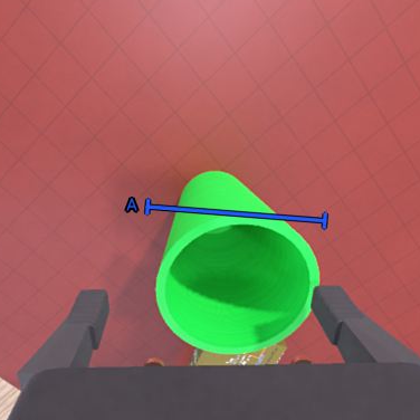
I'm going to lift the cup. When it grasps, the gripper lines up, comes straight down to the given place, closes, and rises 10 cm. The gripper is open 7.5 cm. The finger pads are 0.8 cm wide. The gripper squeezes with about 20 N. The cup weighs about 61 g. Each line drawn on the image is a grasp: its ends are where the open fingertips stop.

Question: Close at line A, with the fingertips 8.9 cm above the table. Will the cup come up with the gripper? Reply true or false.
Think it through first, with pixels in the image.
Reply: Open fingertips: (147, 206) and (324, 220)
Way in: clear.
The fingers overlap it by 2.1 cm from their tips.
They meet a corner or a slope.
That's too steep for friction to hold.
Answer: false
